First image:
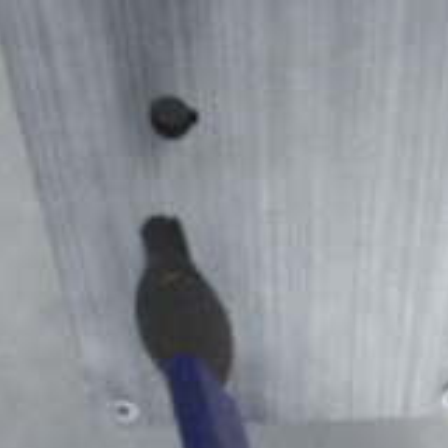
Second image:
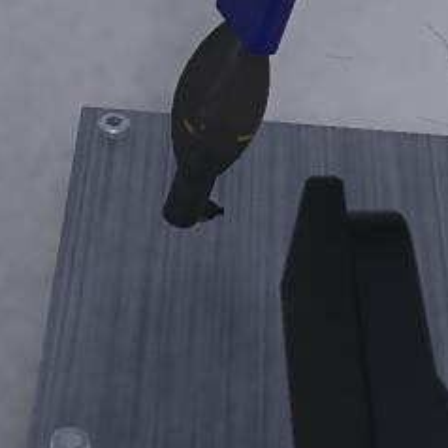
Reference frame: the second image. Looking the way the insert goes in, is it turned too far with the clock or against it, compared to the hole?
Against it
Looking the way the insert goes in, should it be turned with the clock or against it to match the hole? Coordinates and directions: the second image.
With it
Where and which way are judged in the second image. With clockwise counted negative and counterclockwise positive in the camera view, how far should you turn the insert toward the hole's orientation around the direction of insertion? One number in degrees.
-28°
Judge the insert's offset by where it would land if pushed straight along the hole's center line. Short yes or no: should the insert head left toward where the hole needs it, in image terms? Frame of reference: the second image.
No
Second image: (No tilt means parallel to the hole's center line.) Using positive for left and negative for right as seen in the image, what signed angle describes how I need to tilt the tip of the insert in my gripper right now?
-11°
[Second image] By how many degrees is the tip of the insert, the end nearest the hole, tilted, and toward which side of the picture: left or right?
11° to the left
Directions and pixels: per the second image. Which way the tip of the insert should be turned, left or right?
It should be turned to the right.
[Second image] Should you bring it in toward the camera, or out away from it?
Out away from it
